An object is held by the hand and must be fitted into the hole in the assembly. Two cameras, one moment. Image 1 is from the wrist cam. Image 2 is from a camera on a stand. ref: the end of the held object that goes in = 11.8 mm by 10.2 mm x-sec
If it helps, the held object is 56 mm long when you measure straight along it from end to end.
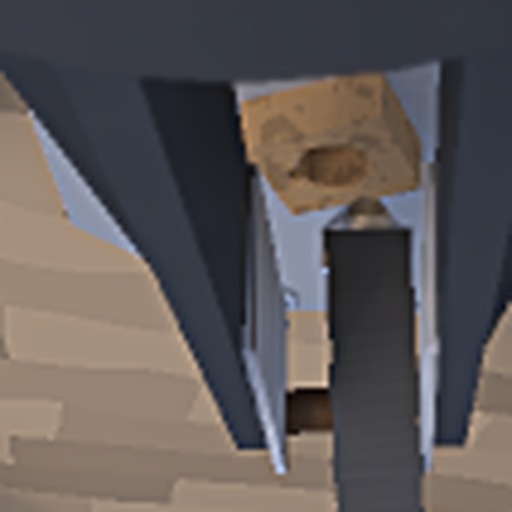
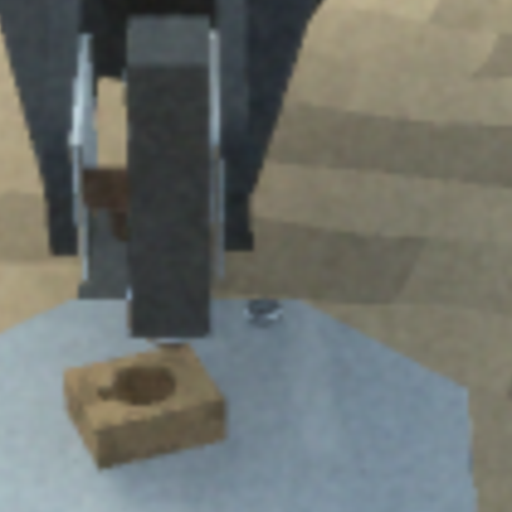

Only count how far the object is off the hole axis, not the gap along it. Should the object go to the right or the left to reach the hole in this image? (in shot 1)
The left
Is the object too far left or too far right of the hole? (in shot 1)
right
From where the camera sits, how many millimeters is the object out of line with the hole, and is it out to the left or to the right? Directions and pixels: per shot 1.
4.6 mm, to the right
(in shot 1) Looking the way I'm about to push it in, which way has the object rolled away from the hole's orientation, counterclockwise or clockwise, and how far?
Clockwise, 19°.
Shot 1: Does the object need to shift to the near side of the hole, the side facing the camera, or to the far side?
far
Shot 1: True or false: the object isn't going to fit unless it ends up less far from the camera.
False
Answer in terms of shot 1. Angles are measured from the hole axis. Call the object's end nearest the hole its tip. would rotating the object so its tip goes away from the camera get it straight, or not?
yes
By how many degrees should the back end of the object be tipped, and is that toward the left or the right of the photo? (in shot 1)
2°, toward the left.
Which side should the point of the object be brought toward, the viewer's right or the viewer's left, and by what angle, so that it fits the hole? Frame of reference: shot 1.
The viewer's right, 2°
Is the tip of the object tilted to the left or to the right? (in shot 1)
The tip is tilted to the left.
